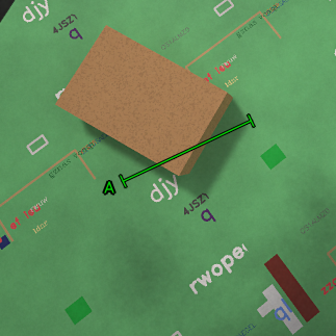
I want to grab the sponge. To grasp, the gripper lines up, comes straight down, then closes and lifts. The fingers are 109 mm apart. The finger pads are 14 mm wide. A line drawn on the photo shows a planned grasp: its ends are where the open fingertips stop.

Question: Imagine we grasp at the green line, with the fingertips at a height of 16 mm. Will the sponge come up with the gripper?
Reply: No
